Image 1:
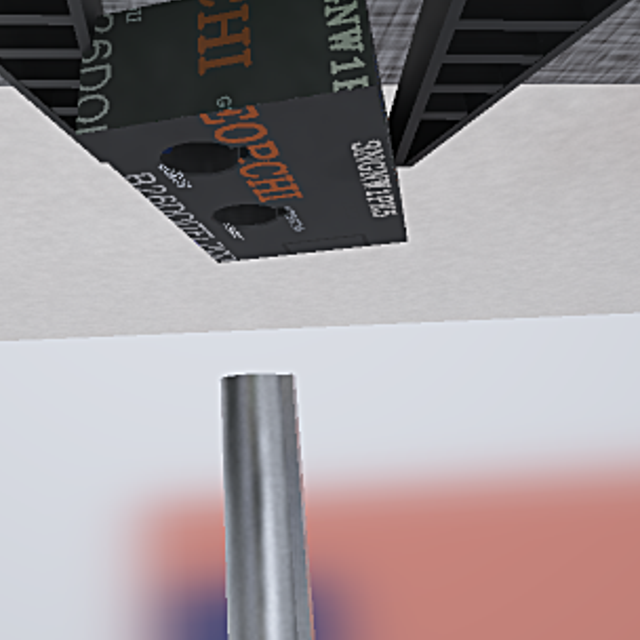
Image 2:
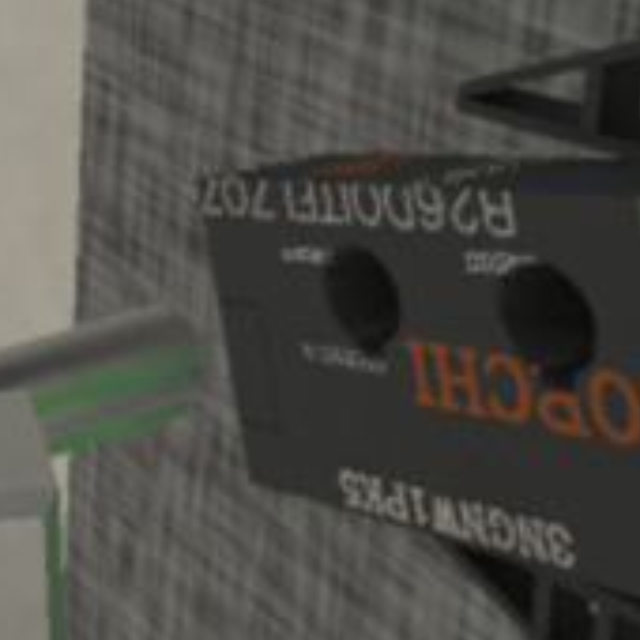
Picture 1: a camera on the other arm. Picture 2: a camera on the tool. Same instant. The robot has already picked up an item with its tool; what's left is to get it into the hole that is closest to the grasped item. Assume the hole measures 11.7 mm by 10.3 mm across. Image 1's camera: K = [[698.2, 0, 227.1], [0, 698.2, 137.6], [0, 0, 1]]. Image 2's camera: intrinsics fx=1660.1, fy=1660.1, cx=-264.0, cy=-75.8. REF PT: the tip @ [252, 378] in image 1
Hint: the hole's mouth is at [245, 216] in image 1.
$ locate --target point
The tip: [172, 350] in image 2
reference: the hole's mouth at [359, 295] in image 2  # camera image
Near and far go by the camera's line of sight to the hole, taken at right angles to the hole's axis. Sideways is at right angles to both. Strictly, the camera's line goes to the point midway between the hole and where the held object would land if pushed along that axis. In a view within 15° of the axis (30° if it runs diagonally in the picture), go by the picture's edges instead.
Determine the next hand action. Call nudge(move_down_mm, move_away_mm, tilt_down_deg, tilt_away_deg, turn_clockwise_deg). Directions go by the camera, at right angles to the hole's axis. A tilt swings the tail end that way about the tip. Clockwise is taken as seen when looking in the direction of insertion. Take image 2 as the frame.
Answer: nudge(0.0, 0.1, 0, 0, 0)
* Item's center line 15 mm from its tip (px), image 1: [258, 497]
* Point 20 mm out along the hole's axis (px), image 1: [251, 347]
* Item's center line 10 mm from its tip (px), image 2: [87, 375]
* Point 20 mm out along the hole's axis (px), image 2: [205, 340]
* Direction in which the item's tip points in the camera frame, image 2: [0.91, -0.13, 0.40]
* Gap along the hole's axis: 24 mm
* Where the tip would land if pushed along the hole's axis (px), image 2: [360, 296]
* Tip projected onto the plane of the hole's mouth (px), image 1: [245, 216]
